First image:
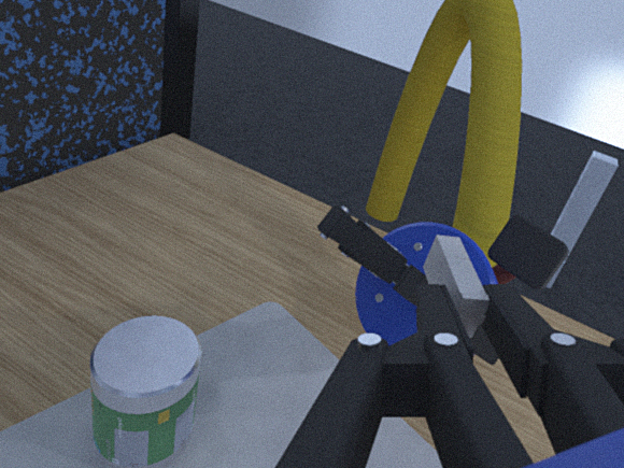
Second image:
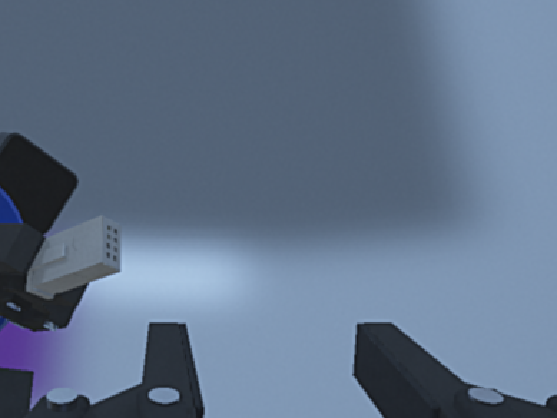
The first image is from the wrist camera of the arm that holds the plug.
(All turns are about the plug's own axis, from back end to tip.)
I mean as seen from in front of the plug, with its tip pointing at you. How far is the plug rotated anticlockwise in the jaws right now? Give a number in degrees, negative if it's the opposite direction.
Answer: 14
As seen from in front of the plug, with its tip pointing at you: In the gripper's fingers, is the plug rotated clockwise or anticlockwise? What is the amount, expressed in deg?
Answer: Anticlockwise, 14°
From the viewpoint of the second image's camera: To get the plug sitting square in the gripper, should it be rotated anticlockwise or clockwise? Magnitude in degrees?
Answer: Clockwise, 14°
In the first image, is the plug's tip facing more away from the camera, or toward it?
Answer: Away
